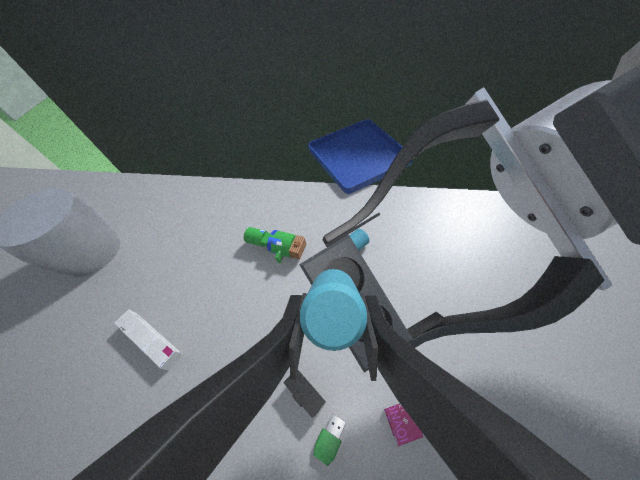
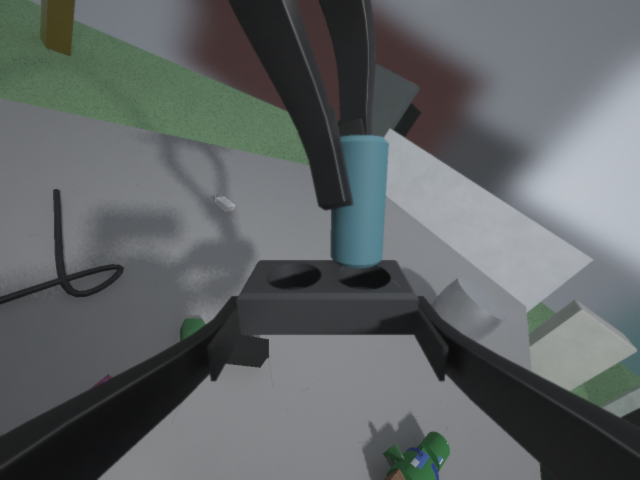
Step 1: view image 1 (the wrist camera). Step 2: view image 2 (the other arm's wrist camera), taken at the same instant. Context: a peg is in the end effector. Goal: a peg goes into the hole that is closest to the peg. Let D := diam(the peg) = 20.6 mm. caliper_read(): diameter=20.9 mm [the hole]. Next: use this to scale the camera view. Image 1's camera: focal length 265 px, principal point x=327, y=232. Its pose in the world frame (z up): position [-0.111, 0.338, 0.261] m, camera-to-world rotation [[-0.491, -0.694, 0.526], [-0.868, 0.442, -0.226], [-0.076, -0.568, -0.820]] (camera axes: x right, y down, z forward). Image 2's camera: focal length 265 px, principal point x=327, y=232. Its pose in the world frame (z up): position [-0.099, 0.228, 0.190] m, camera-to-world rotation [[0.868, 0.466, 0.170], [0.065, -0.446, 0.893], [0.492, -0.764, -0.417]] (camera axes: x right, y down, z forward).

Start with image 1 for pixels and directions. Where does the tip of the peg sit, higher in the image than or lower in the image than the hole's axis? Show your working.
Tip at x=333, y=290, hole at x=343, y=278
Gap along the axis ≈ 2.5 mm
Pushed straight in, it lands at x=332, y=289
Its miss has a component of 11.3 px toward the bottom of the picture
Scale that way ≈ 2.09 px/mm
Offset = 11.3 / 2.09 = 5.4 mm
=> Lower
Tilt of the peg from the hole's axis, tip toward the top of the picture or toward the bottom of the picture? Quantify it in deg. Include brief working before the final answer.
Tip at x=333, y=290
30 mm back along its center line: x=333, y=305
If it were straight, that would be at x=341, y=301
The difference has a component of 4.2 px toward the bottom of the picture
At about 2.82 px/mm, that's 4.2 / 2.82 = 1.5 mm
Its tail end leans asin(1.5 / 30) = 3° that way, so its tip points toward the top of the picture
=> 3 degrees up
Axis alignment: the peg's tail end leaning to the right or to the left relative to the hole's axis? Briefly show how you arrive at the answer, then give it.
Tip at x=333, y=290
30 mm back along its center line: x=333, y=305
If it were straight, that would be at x=341, y=301
The difference has a component of 7.8 px to the left
At about 2.75 px/mm, that's 7.8 / 2.75 = 2.8 mm
Its tail end leans asin(2.8 / 30) = 5° that way, so its tip points to the right
=> Left
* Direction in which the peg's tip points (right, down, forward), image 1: [0.02, 0.04, 1.00]
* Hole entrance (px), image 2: x=362, y=275
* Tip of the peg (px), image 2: x=356, y=260
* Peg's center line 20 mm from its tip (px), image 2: x=357, y=211
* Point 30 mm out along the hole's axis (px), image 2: x=366, y=197
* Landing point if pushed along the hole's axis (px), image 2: x=355, y=266
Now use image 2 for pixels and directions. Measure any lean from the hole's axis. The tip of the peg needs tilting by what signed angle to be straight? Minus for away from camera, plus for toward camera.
-6°
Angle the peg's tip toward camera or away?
away
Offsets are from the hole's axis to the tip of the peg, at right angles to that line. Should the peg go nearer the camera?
Yes
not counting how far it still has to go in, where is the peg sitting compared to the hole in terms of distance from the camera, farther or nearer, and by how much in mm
farther, 6.9 mm
